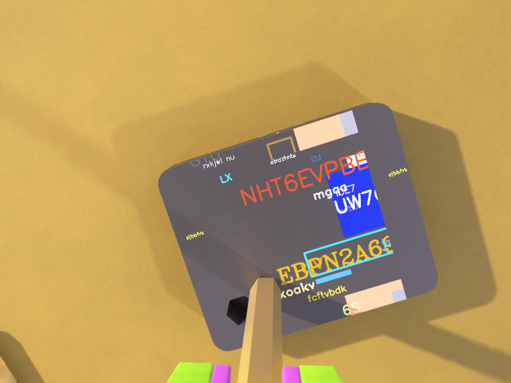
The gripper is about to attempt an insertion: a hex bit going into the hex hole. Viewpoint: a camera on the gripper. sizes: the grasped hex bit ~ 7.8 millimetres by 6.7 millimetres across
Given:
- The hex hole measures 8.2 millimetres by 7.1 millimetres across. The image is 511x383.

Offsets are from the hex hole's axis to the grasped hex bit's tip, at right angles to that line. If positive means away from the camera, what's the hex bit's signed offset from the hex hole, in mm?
-6 mm
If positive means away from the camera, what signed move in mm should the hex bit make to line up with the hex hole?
+6 mm
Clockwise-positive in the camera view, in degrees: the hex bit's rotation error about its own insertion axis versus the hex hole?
19°
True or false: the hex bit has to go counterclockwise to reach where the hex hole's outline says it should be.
True.
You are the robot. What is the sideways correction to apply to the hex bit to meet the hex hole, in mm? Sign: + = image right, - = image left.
-6 mm
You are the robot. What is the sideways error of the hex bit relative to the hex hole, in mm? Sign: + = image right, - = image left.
+6 mm
